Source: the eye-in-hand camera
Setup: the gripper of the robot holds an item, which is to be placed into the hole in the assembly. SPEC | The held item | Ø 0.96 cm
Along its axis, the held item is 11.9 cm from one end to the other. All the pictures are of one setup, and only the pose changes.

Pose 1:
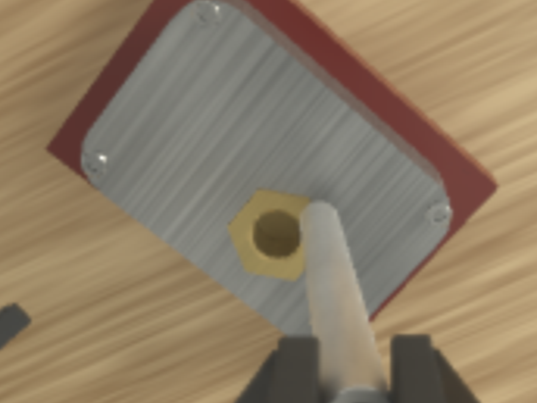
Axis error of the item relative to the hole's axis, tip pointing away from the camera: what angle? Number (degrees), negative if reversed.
6
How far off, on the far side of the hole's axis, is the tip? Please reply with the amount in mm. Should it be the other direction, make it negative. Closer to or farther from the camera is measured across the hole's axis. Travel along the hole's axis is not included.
-8
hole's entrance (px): (276, 236)

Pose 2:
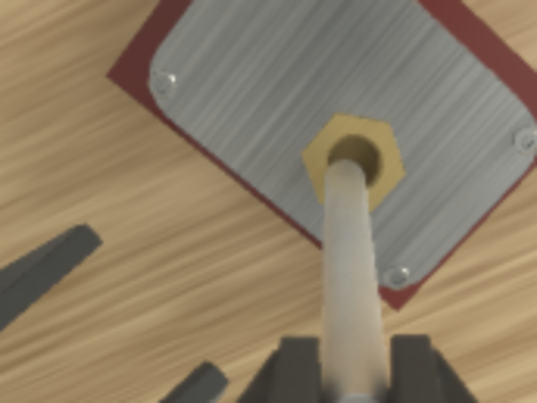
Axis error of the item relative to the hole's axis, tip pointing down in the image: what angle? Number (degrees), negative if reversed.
0
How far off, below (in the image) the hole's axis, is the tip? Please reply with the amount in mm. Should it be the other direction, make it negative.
4
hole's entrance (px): (353, 164)

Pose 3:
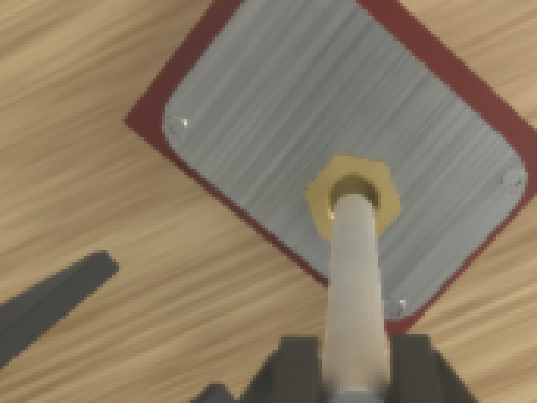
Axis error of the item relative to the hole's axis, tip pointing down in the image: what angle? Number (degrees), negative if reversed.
0
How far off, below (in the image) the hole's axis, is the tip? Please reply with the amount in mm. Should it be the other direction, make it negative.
0
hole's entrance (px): (353, 201)
